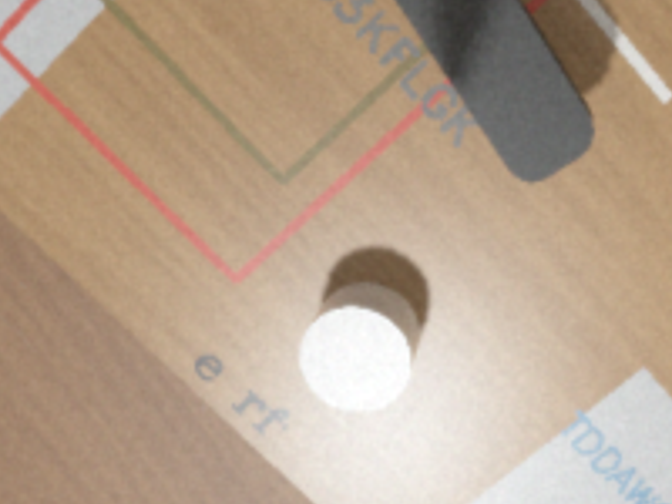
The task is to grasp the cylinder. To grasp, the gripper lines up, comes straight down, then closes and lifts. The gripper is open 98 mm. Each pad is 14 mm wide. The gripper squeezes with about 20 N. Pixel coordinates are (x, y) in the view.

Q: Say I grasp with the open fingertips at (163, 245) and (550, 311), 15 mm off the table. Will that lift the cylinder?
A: No.
